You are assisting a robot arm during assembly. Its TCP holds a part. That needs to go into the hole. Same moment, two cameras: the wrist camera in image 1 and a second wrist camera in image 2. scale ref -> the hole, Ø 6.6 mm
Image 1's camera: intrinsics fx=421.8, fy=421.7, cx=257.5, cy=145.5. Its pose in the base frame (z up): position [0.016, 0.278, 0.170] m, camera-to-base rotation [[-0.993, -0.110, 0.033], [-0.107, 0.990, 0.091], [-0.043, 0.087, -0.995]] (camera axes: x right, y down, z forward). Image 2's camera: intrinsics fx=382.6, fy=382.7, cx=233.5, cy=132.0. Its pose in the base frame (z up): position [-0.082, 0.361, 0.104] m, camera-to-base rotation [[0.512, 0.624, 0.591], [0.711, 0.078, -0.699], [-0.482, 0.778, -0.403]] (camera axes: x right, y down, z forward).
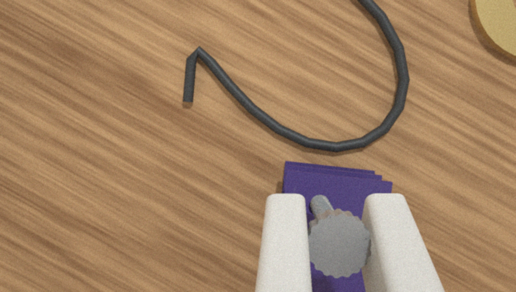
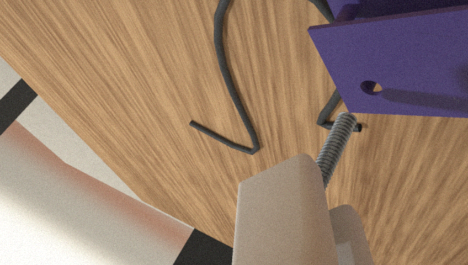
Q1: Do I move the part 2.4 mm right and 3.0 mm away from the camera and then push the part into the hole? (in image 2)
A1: Not yet. That move goes the wrong way. Move the part 2.4 mm right and 3.0 mm toward the camera. Then guide it straight in.

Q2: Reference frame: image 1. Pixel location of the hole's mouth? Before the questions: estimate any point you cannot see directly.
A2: (318, 207)

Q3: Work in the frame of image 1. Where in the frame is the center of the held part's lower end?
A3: (319, 203)

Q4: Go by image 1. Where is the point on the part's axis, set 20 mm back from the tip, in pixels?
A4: (327, 220)

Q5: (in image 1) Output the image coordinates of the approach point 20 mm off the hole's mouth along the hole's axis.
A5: (325, 223)

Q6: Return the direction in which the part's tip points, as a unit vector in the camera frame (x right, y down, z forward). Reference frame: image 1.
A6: [0.04, -0.09, 1.00]

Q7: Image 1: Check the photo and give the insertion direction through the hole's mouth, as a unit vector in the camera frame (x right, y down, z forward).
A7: [0.04, -0.09, 1.00]

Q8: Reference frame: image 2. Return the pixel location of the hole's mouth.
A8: (371, 88)

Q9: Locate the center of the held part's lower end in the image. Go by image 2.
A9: (347, 117)

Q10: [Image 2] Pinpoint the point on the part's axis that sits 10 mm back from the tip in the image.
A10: (335, 144)

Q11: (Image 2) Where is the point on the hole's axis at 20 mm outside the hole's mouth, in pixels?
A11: (346, 140)

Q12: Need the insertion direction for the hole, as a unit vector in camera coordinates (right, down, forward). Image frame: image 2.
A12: [0.48, -0.78, 0.40]

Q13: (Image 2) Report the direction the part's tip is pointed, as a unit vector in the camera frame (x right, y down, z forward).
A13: [0.48, -0.78, 0.40]

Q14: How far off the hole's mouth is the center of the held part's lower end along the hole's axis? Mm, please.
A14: 10.8 mm

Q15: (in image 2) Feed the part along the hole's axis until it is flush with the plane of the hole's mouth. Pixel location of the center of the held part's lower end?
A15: (360, 90)

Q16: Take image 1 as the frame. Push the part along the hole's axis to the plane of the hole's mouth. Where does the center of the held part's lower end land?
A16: (316, 196)
